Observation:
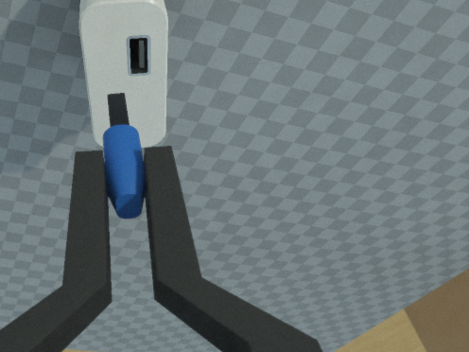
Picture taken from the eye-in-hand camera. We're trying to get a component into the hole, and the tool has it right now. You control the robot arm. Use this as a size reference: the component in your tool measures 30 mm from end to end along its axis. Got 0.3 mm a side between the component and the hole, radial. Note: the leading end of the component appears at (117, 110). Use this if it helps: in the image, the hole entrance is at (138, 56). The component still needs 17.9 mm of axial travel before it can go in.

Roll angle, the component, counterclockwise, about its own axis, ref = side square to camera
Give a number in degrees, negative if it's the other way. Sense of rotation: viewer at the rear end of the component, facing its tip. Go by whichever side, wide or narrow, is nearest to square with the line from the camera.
-2

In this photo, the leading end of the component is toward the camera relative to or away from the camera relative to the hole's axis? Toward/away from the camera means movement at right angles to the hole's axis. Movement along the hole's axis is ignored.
Away

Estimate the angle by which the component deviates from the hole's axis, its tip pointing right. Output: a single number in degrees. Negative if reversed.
-3
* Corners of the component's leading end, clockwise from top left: (106, 93), (124, 91), (126, 125), (109, 127)
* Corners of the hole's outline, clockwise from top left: (129, 38), (147, 37), (147, 72), (130, 73)
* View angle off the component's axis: 43 degrees
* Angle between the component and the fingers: 14 degrees
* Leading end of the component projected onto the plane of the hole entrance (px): (114, 68)
